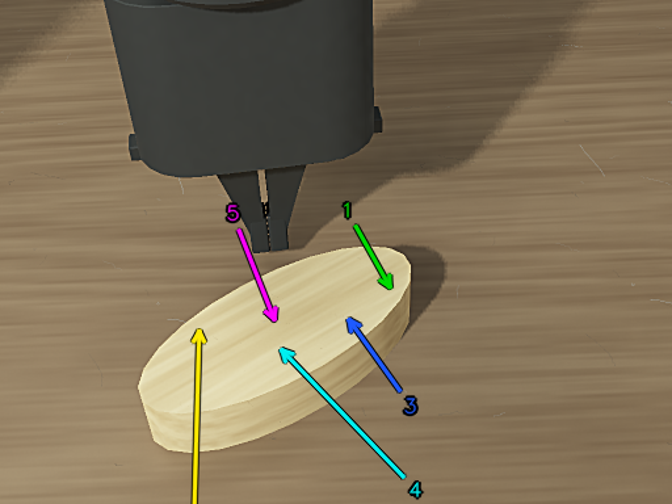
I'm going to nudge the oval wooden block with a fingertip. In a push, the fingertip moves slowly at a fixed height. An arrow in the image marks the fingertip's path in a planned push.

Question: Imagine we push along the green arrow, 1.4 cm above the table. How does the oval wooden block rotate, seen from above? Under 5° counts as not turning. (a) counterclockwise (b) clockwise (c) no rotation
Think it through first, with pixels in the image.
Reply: The push goes from (355, 226) to (389, 286).
In the image, it goes mostly down.
The center of mass is at (284, 343). Projected to the push's height, it's at (283, 337).
The push's line passes right of the center of mass.
Pushing down, right of the center of mass, turns it clockwise.
Answer: b
